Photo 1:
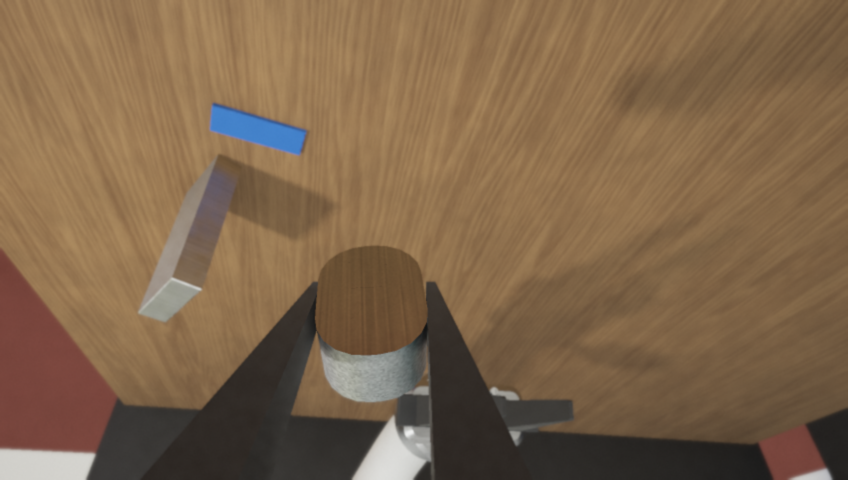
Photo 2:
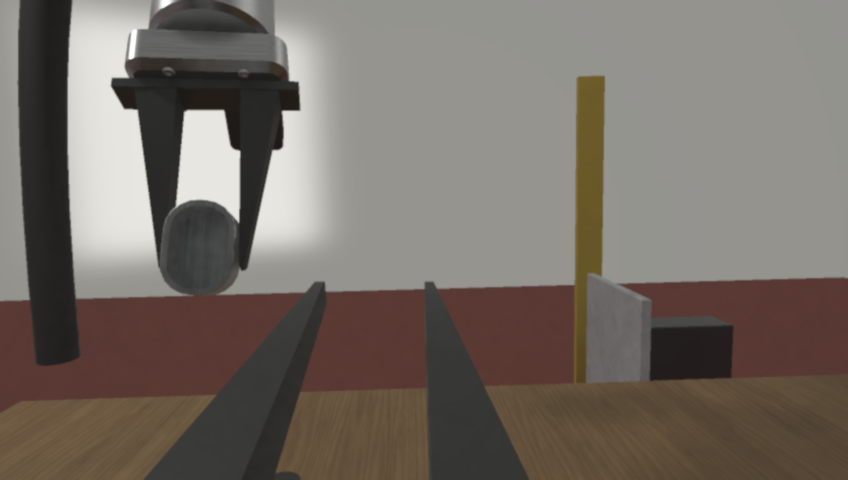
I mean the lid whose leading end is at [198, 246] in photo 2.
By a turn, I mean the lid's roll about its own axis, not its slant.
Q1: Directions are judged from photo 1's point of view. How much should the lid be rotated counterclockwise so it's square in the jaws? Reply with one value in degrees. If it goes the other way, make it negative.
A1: -6
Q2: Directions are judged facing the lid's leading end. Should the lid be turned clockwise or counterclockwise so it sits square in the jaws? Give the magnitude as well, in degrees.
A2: counterclockwise, 6°
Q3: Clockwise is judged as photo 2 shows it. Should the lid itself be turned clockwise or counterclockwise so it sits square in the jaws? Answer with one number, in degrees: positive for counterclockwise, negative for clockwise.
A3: 6
